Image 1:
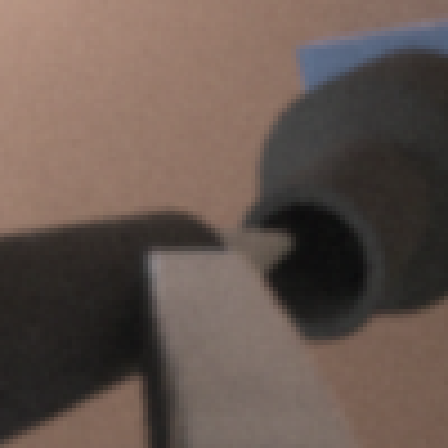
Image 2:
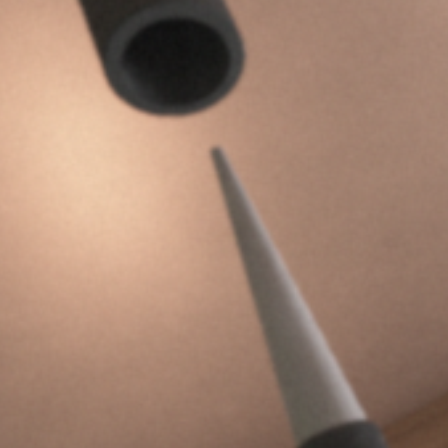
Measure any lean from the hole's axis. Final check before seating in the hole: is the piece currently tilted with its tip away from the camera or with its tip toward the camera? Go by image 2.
It is tilted with its tip 7° toward the camera.
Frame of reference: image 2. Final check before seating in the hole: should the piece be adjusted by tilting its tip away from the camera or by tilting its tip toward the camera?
It should be adjusted by tilting its tip 7° away from the camera.
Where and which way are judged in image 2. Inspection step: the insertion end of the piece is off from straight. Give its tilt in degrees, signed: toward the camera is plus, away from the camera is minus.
7°
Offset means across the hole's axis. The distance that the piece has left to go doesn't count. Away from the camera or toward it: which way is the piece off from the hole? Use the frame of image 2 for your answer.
away
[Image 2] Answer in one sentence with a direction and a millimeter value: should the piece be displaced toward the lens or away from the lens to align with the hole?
It should be displaced 5.1 mm toward the lens.
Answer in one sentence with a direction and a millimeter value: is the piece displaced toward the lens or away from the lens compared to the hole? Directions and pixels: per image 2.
It is displaced 5.1 mm away from the lens.
